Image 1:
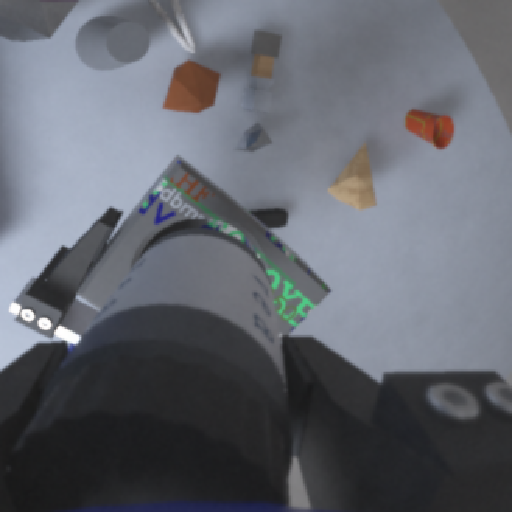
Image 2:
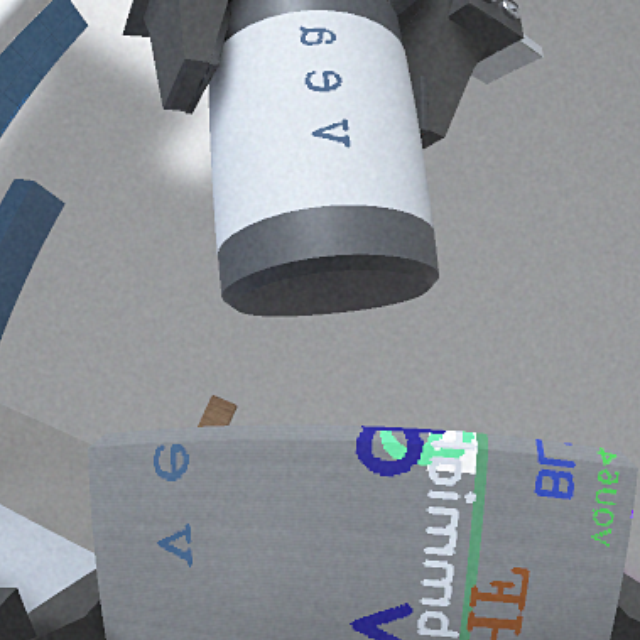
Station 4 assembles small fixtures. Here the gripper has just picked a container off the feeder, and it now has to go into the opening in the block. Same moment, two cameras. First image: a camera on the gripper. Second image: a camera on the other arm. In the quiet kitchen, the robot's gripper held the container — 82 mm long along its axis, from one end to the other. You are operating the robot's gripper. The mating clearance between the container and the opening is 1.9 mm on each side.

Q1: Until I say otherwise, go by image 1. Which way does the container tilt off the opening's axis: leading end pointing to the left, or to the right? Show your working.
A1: Leading end at (201, 295)
50 mm back along its center line: (176, 392)
If it were straight, that would be at (218, 392)
The difference has a component of 41.1 px to the left
At about 5.45 px/mm, that's 41.1 / 5.45 = 7.5 mm
Its rear end leans asin(7.5 / 50) = 9° that way, so its leading end points to the right
=> Right

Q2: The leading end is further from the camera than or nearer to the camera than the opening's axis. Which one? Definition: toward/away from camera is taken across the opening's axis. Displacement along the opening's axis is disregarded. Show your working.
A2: Image 1: leading end at (201, 295), opening at (199, 281)
Image 2: leading end at (331, 296), opening at (345, 430)
Let g be the gap along the axis, d the offset away from image 1's camera, and s the offset to the right in image 1
s ≈ -0.3 mm
In image 1 it looks 3.9 mm out along the axis: 0.33 g + 0.94 d = 3.9
In image 2 it looks 25.8 mm out along the axis: 1.0 g + 0.02 d - 0.01 s = 25.8
Solving: g = 25.9 mm, d = -4.9 mm
=> Nearer
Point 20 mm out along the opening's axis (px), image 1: (203, 303)
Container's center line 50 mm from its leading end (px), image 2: (309, 89)
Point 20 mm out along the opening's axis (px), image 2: (349, 321)
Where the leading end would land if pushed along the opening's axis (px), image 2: (326, 430)
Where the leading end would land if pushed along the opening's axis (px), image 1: (196, 267)

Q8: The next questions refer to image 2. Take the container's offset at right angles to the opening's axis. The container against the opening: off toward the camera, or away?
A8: away

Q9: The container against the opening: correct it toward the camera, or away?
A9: toward the camera

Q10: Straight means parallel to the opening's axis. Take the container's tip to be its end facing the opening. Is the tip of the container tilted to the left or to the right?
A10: The tip is tilted to the right.
